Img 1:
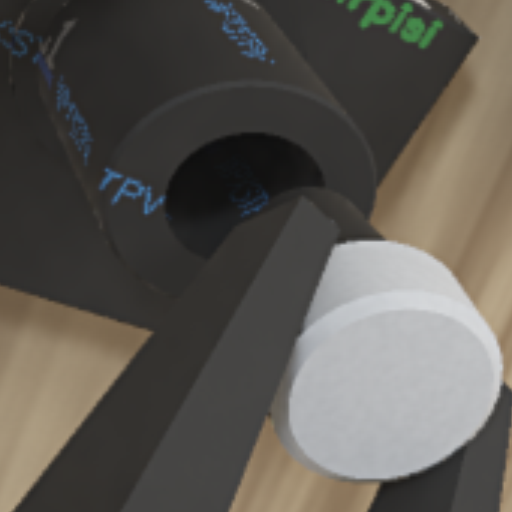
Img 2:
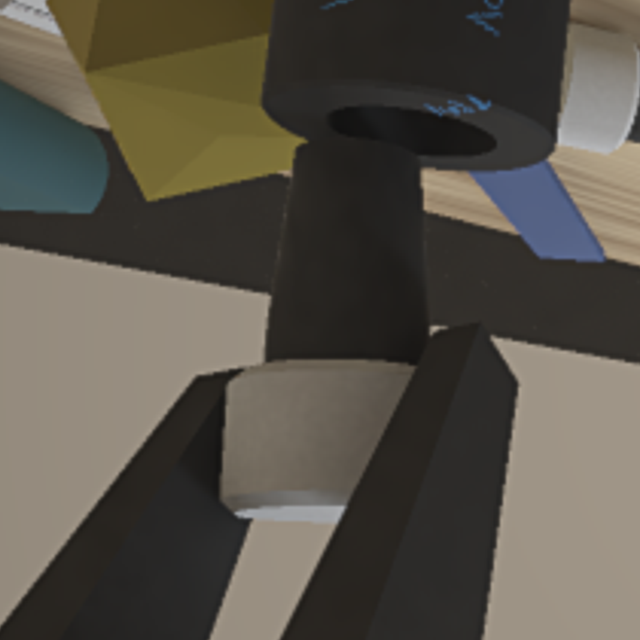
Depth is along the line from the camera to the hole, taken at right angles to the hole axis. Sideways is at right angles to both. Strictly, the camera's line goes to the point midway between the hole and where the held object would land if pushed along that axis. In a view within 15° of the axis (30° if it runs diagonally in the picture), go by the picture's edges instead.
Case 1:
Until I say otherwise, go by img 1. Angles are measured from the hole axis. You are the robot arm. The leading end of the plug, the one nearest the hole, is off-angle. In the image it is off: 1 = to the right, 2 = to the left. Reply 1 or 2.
1
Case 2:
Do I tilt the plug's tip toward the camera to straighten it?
Yes.
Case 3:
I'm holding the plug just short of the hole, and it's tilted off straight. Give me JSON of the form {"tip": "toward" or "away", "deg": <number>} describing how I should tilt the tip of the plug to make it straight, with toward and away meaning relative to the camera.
{"tip": "toward", "deg": 4.6}
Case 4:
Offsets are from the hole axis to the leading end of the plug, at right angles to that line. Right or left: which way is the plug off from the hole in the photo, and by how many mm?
Right, 2.5 mm
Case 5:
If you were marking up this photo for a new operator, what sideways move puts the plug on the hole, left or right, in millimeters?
Left, 2.5 mm
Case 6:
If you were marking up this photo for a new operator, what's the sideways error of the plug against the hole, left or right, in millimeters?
Right, 2.5 mm
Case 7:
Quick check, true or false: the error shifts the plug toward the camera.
False
